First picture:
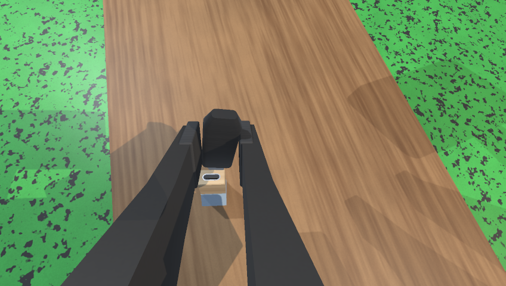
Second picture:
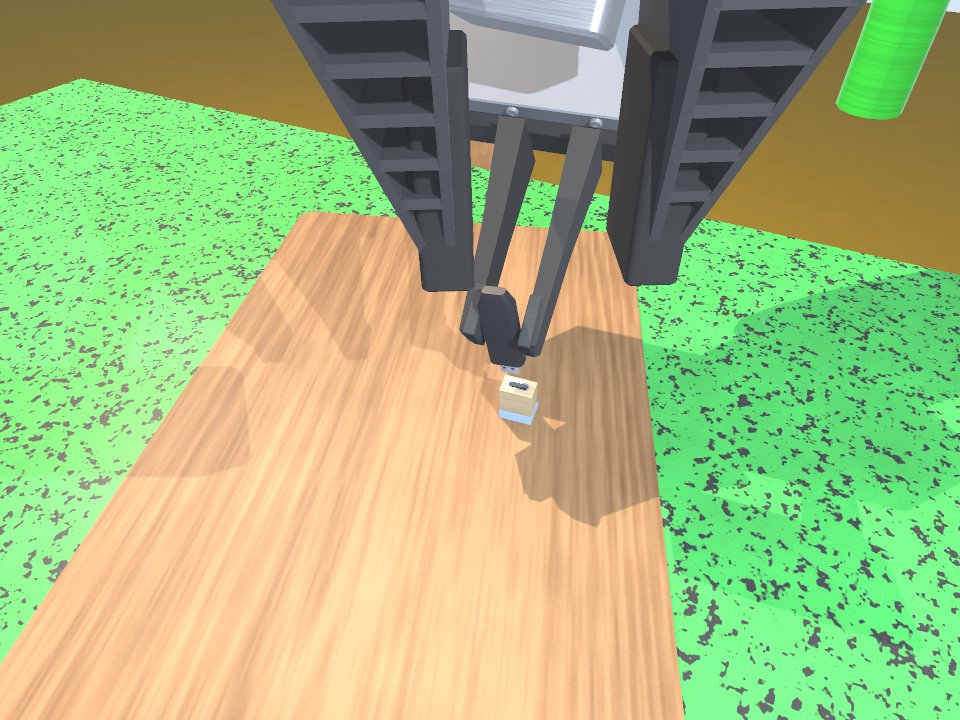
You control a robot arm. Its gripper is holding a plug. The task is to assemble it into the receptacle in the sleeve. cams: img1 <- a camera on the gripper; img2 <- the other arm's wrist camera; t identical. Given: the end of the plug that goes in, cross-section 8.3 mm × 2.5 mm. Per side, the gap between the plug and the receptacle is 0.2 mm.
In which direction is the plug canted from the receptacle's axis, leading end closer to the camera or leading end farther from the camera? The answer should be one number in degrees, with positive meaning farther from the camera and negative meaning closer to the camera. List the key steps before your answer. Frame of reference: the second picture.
If it were straight, the plug would be seen about 39° from end-on
It's seen about 42° from end-on
Its back end leans 42 - 39 = 3° farther from the camera, so its leading end points closer to the camera
So: -3

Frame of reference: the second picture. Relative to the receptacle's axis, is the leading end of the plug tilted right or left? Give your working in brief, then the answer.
Leading end at (510, 371)
30 mm back along its center line: (499, 320)
If it were straight, that would be at (510, 322)
The difference has a component of 10.3 px left
At about 2.59 px/mm, that's 10.3 / 2.59 = 4.0 mm
Its back end leans asin(4.0 / 30) = 8° that way, so its leading end points right
So: Right

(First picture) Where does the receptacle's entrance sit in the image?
(211, 177)

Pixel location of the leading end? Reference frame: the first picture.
(216, 167)

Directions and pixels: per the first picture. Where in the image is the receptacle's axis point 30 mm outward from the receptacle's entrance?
(205, 150)

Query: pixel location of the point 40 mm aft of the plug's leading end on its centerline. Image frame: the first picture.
(222, 123)

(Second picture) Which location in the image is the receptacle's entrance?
(518, 385)

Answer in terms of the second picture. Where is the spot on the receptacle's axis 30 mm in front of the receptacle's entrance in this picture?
(518, 339)

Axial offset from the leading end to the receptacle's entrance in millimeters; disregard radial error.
9.7 mm

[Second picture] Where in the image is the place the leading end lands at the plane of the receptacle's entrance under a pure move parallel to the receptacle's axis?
(510, 385)

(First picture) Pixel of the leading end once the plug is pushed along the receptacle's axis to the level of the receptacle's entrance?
(217, 175)

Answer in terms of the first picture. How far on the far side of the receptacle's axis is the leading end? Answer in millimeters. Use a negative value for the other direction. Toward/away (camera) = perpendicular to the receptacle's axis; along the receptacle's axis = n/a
0.1
